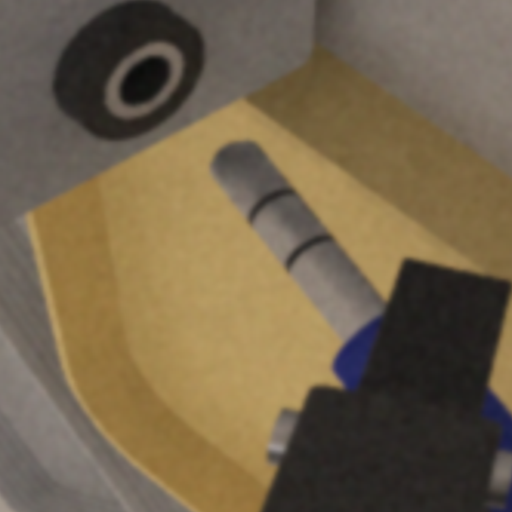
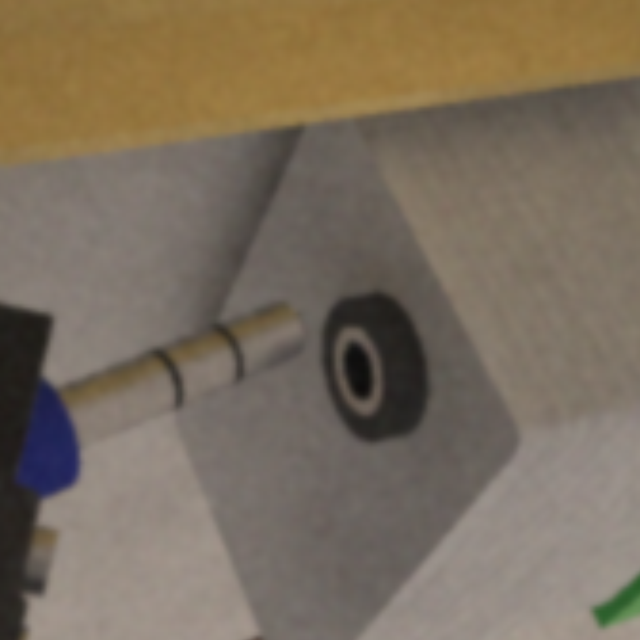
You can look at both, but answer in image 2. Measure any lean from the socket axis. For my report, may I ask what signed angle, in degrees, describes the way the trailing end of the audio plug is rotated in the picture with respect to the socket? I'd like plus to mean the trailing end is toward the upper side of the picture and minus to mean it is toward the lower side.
-10°
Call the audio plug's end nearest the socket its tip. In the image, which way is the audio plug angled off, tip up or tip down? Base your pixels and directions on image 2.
Tip up
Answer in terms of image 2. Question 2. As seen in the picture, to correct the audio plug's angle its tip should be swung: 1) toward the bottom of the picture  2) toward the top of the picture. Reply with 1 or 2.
1
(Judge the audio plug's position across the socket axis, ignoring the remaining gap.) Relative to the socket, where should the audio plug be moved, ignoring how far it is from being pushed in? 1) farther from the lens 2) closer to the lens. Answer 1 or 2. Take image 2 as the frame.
1
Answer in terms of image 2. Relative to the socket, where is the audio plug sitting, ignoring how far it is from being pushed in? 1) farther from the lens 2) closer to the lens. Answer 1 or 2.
2
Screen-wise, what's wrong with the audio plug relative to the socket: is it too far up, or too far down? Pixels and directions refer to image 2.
It's too far up on the screen.
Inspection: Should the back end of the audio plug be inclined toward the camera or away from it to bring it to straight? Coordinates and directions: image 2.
The back end should be inclined 9° away from the camera.
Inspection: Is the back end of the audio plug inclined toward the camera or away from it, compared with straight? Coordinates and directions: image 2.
The back end is inclined 9° toward the camera.
